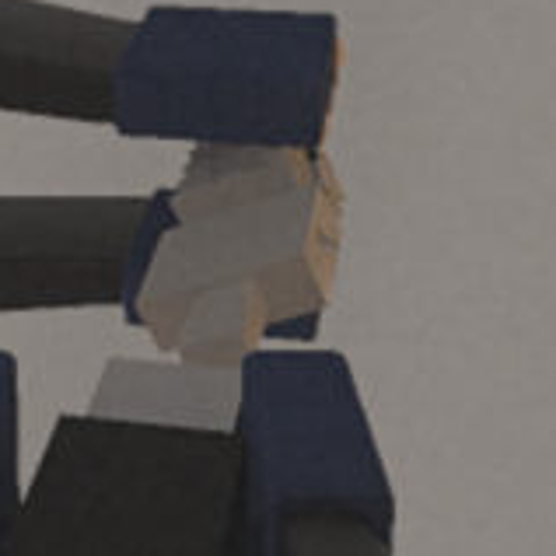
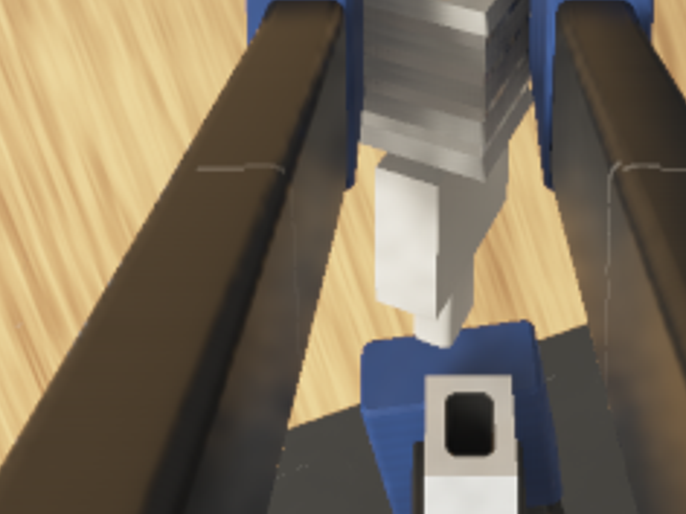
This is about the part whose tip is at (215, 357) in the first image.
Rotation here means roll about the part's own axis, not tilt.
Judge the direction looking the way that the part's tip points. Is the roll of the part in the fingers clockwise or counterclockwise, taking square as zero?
clockwise
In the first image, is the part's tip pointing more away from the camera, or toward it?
toward
